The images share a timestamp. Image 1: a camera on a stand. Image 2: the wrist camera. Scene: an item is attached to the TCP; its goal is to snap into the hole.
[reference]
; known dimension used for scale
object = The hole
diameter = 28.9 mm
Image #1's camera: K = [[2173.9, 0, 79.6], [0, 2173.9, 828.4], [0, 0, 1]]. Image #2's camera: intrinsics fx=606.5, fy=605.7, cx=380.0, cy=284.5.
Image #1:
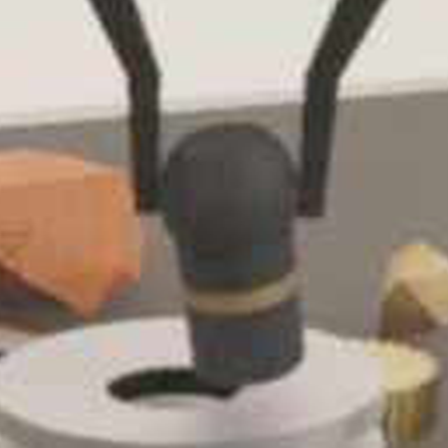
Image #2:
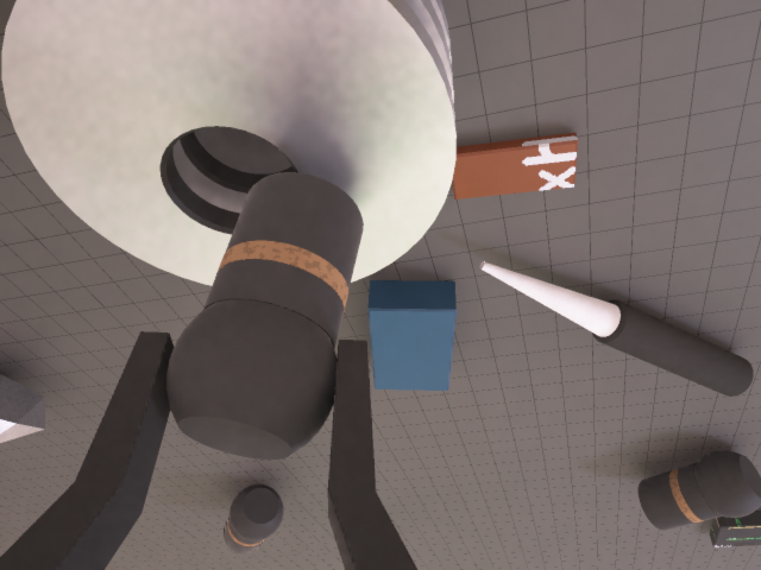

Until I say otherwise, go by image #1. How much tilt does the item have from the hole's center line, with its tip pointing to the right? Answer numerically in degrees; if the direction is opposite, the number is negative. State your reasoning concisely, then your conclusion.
Tip at (249, 362)
50 mm back along its center line: (222, 141)
If it were straight, that would be at (251, 130)
The difference has a component of 29.7 px to the left
At about 4.81 px/mm, that's 29.7 / 4.81 = 6.2 mm
Its back end leans asin(6.2 / 50) = 7° that way, so its tip points to the right
So: 7
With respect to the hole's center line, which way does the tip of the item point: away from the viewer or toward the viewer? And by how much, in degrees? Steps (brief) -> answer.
If it were straight, the item would be seen about 73° from end-on
It's seen about 65° from end-on
Its back end leans 73 - 65 = 8° toward the viewer, so its tip points away from the viewer
So: away, 8 degrees
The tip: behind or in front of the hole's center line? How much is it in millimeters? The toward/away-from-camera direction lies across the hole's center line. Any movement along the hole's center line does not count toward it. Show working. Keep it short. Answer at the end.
Image #1: tip at (249, 362), hole at (174, 387)
Image #2: tip at (306, 212), hole at (232, 186)
Let g be the gap along the axis, d the offset away from image #1's camera, and s the offset to the right in image #1
s ≈ 16.7 mm
In image #1 it looks 5.0 mm out along the axis: 0.95 g + 0.31 d - 0.01 s = 5.0
In image #2 it looks 0.4 mm out along the axis: 0.69 g - 0.68 d - 0.26 s = 0.4
Solving: g = 5.8 mm, d = -1.1 mm
So: in front, 1.1 mm
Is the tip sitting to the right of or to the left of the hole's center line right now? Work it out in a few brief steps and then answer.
Tip at (249, 362), hole at (174, 387)
Gap along the axis ≈ 5.7 mm
Pushed straight in, it lands at (249, 387)
Its miss has a component of 75.2 px to the right
Scale that way ≈ 4.5 px/mm
Offset = 75.2 / 4.5 = 16.7 mm
So: right
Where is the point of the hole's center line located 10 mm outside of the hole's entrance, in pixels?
(173, 343)
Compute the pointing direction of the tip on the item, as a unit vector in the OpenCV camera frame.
[0.16, 0.79, 0.59]
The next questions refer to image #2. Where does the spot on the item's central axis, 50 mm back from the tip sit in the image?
(236, 437)
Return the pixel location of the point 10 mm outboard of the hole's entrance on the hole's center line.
(223, 217)
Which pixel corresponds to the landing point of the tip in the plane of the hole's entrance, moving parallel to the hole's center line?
(309, 194)
